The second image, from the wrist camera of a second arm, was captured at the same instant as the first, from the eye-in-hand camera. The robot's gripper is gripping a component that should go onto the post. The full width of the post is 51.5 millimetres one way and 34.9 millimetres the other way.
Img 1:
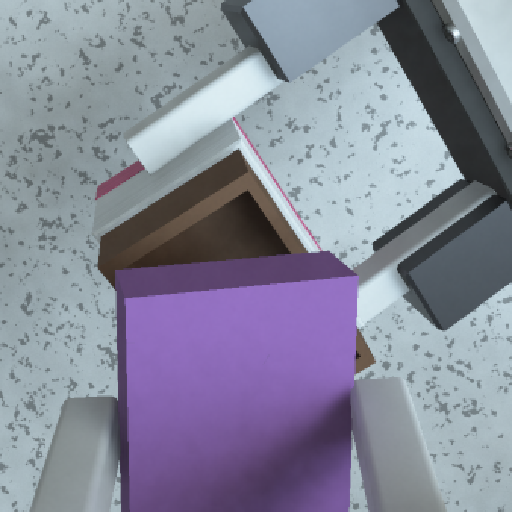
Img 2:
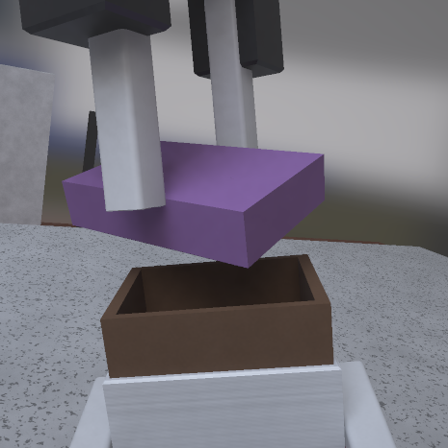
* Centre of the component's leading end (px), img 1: (224, 403)
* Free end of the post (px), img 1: (242, 316)
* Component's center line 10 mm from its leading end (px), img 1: (240, 433)
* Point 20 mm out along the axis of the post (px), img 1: (257, 374)
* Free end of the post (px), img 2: (216, 282)
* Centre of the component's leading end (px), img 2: (197, 213)
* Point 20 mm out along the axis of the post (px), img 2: (208, 207)
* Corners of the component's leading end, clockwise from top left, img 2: (72, 225), (165, 178), (324, 200), (248, 269)
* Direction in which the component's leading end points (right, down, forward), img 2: [0.11, 0.91, 0.39]
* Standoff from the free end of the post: 16.7 mm
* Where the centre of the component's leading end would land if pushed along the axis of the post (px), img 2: (203, 272)
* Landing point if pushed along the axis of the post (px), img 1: (216, 353)
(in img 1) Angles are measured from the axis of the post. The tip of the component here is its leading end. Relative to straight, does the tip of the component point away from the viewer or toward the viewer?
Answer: away
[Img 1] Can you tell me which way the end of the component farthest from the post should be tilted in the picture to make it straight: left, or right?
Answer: Left
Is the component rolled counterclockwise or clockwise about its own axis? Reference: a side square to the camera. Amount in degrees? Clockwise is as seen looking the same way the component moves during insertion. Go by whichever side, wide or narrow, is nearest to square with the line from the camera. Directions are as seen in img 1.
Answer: 24 deg clockwise
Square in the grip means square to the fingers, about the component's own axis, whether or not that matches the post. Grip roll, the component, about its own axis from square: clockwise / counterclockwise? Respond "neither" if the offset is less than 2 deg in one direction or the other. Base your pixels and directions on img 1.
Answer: Clockwise
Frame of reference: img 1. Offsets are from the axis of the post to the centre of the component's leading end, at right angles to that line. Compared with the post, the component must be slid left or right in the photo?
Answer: Right
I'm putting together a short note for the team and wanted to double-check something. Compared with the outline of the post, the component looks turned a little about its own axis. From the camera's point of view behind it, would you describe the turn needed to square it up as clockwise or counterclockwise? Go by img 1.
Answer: Counterclockwise
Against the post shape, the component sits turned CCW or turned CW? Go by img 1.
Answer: CW
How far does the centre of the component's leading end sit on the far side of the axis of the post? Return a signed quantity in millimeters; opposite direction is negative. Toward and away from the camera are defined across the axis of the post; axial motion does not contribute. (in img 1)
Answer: 6.9
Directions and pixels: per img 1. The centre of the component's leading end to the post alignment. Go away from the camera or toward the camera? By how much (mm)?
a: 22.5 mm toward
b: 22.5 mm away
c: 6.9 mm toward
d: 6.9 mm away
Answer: c
